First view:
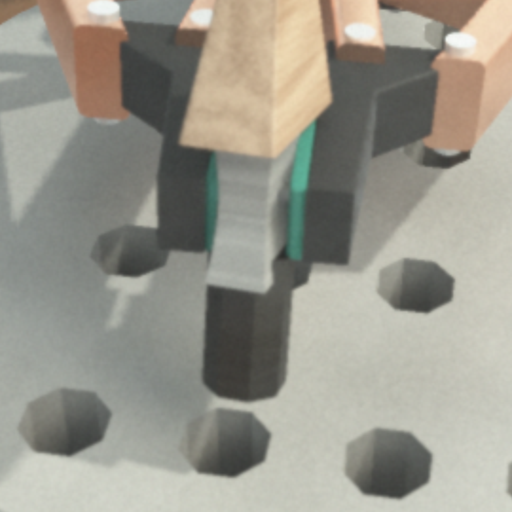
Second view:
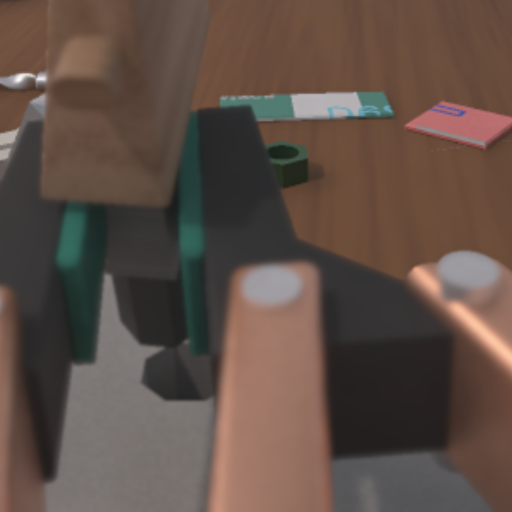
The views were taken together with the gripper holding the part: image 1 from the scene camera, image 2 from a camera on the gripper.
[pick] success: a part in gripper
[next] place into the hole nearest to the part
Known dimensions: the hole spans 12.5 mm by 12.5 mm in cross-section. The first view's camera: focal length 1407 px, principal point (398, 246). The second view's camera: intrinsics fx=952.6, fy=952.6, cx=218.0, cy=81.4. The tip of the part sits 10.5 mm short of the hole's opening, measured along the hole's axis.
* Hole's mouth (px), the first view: (225, 441)
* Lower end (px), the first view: (244, 384)
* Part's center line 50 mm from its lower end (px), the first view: (265, 30)
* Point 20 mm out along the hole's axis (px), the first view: (221, 344)
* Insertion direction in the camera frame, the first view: [-0.06, 0.75, 0.66]
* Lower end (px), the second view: (165, 312)
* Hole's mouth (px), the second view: (188, 370)
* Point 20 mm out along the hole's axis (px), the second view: (181, 241)
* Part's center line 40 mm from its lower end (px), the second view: (133, 82)
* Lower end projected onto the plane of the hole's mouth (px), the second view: (169, 379)
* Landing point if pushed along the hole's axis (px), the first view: (245, 434)
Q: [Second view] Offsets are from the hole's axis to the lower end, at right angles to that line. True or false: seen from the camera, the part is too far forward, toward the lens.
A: True
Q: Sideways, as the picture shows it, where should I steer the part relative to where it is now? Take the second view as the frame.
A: Further right
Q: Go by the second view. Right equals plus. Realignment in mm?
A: 3 mm
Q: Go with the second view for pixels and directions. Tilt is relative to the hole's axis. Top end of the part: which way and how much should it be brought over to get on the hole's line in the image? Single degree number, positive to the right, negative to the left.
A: 2.3°
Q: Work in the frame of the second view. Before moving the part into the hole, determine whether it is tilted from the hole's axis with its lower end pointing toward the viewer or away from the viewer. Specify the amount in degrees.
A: Away, 20.9 degrees
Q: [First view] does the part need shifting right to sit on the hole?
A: no
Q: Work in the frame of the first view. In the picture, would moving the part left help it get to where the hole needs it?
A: Yes
